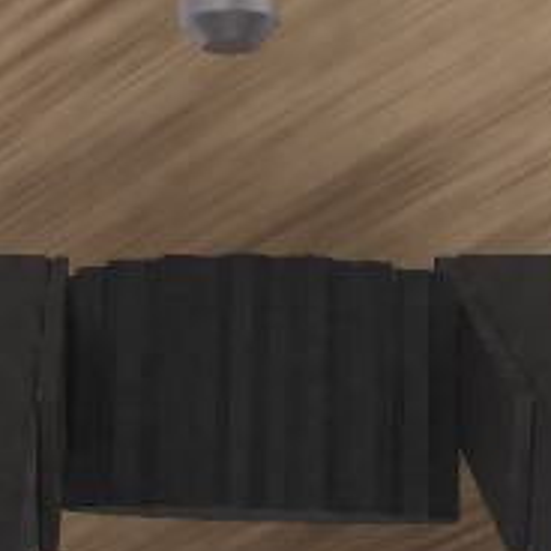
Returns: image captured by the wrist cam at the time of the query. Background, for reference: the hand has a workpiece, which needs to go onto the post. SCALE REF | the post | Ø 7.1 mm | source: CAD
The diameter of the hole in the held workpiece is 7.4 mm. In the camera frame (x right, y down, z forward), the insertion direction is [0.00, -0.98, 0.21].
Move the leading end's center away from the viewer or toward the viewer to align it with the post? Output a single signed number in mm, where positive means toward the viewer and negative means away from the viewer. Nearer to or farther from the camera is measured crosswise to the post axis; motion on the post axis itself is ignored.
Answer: 3.2
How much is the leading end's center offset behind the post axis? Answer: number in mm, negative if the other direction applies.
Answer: 3.2
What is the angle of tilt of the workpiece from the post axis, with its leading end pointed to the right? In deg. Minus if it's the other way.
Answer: 2
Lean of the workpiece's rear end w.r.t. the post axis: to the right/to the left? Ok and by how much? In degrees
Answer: left, 2°
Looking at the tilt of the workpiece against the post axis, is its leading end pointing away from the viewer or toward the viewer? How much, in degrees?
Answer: toward, 1°
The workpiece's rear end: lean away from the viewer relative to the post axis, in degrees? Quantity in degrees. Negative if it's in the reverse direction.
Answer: 1
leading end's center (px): x=261, y=284
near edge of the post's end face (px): x=229, y=39
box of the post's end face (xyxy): [202, 39, 258, 54]
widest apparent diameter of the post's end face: 56 px
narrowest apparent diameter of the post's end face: 15 px
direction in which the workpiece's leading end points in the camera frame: [0.03, -0.98, 0.20]
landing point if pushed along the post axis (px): x=258, y=59
